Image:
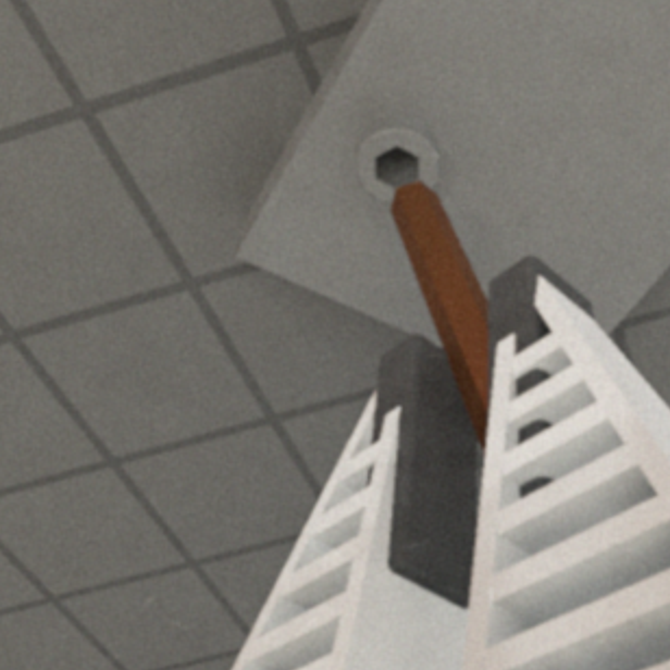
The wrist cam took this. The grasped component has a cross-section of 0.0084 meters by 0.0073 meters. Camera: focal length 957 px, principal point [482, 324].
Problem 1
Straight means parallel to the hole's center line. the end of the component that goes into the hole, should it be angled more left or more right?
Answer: right
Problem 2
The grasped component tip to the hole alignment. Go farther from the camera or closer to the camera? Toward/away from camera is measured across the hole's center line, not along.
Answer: closer
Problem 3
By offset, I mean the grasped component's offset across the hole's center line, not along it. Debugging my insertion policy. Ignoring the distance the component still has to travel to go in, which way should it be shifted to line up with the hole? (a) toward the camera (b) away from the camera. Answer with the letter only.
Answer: a
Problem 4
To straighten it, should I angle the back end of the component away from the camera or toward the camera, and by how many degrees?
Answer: Away from the camera, 2 degrees
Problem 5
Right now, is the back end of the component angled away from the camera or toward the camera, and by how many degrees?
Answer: Toward the camera, 2 degrees
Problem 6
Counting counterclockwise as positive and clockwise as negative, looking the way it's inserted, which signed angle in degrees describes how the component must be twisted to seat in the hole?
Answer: 14°
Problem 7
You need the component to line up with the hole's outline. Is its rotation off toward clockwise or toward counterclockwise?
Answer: It's off toward clockwise.
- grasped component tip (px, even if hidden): [413, 200]
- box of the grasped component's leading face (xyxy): [393, 182, 432, 218]
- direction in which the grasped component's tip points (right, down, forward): [-0.26, -0.58, 0.77]
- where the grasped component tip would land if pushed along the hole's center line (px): [412, 175]
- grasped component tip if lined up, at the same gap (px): [397, 192]
